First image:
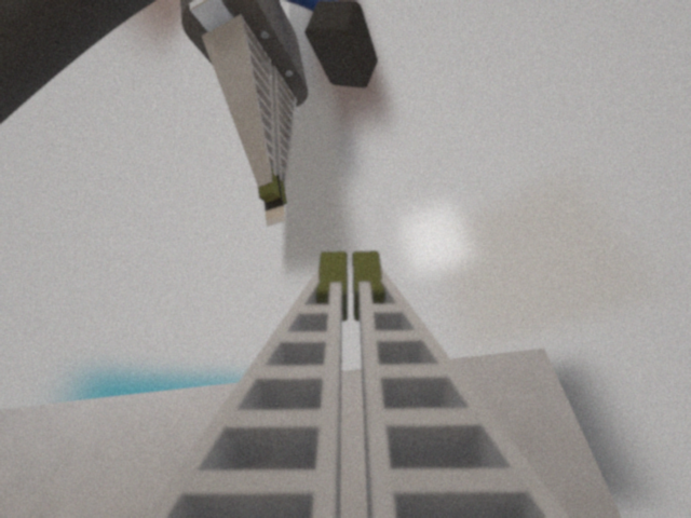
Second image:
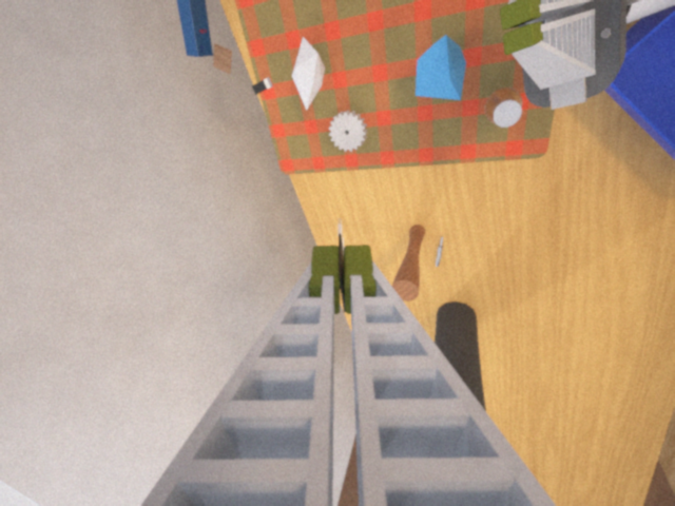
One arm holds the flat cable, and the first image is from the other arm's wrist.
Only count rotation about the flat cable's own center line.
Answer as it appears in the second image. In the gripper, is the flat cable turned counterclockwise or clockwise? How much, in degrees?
counterclockwise, 6 degrees
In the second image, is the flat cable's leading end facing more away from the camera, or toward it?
away
